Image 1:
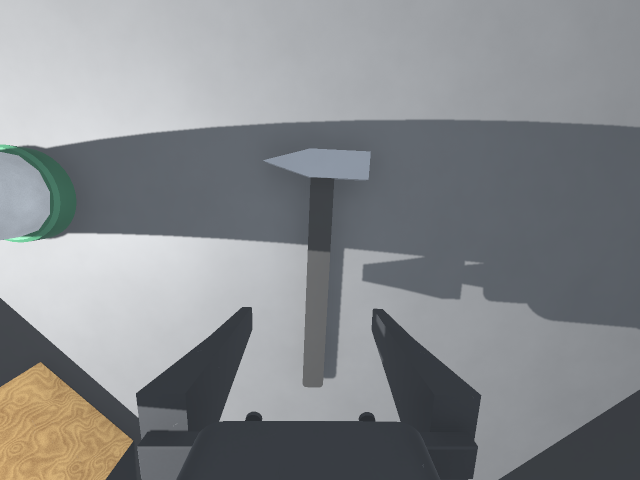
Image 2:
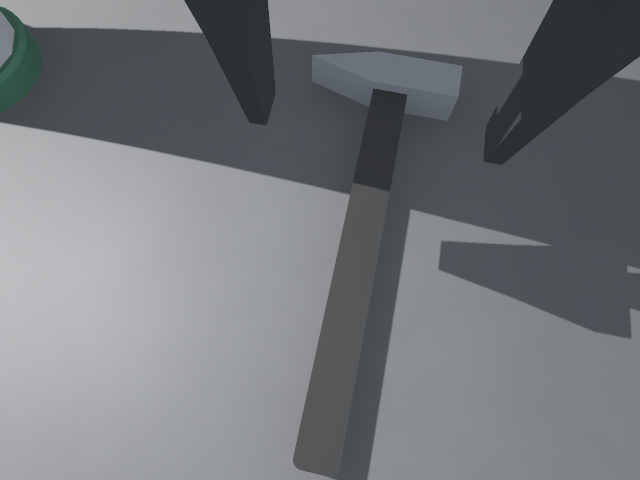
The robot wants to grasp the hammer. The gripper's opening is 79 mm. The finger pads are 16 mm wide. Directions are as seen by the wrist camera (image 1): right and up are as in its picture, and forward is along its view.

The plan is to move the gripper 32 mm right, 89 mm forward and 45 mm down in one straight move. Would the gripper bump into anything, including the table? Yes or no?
No
